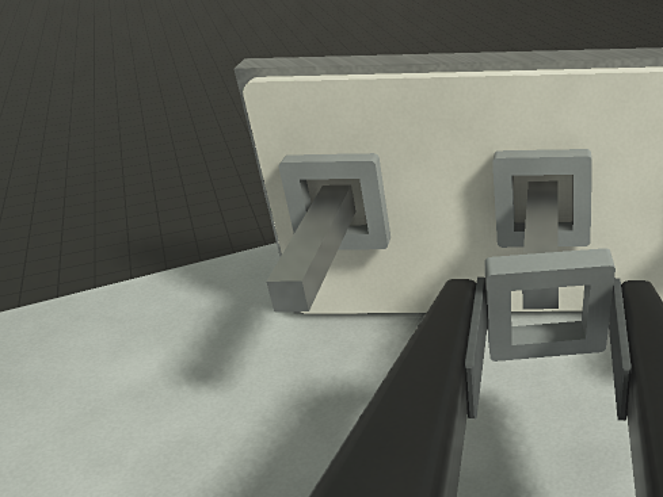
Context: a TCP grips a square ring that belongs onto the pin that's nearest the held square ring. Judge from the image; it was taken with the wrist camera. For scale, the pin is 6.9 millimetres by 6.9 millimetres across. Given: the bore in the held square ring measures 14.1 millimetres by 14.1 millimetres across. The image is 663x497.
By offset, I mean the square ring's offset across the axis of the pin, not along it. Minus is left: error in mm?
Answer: 1.1 mm
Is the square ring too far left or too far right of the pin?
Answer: right
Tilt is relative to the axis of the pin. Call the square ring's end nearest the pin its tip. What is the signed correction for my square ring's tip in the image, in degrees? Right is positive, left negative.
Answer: 8°
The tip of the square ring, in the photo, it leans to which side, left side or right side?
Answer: left
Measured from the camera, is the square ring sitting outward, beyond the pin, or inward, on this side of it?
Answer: Inward
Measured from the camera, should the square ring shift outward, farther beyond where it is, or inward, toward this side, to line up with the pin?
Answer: Outward
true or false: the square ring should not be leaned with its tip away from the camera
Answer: false
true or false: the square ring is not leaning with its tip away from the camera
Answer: true
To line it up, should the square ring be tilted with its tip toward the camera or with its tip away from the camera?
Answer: Tilt it 13° with its tip away from the camera.
